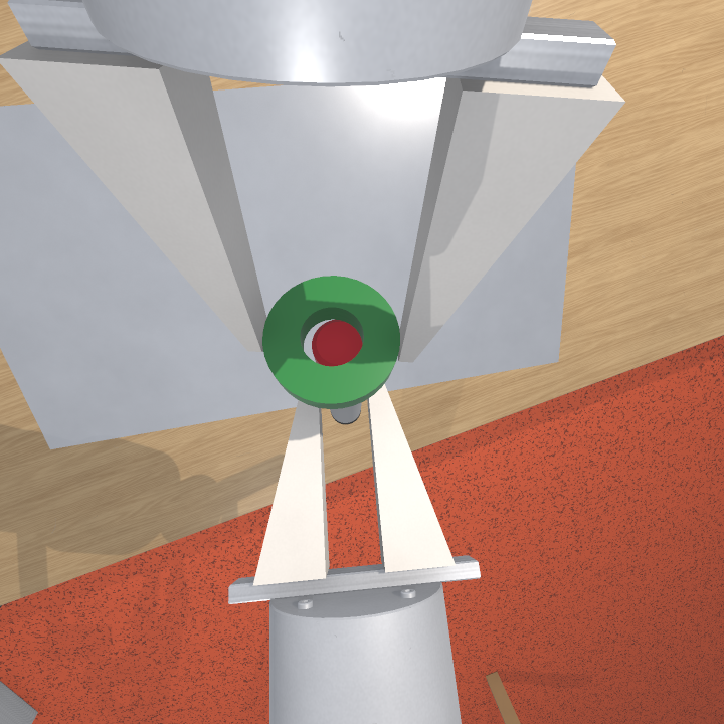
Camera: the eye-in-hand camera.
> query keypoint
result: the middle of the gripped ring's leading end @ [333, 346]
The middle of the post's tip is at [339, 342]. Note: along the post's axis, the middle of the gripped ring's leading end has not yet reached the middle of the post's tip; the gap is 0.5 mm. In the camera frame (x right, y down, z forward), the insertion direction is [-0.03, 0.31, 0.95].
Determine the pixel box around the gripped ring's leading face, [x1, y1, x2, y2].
[269, 289, 396, 409]
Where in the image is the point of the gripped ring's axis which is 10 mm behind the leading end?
[332, 336]
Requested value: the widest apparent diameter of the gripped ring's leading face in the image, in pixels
127
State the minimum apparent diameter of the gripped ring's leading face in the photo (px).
119
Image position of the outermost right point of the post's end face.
[362, 339]
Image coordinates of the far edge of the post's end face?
[336, 321]
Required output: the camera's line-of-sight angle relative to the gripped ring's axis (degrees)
20
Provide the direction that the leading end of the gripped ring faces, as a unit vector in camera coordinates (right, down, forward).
[-0.04, 0.31, 0.95]
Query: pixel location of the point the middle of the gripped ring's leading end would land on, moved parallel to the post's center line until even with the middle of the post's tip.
[333, 346]
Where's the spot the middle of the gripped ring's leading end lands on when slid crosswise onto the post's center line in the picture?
[339, 342]
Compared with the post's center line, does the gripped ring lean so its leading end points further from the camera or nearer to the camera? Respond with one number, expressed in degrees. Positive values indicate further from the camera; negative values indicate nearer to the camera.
0
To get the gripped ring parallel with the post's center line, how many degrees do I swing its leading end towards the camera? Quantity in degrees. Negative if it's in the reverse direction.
0
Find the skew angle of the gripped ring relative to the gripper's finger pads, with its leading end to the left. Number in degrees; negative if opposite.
1
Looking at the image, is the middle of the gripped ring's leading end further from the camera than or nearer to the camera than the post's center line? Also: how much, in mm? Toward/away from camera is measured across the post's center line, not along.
1.4 mm nearer
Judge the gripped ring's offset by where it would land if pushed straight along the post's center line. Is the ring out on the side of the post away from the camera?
No
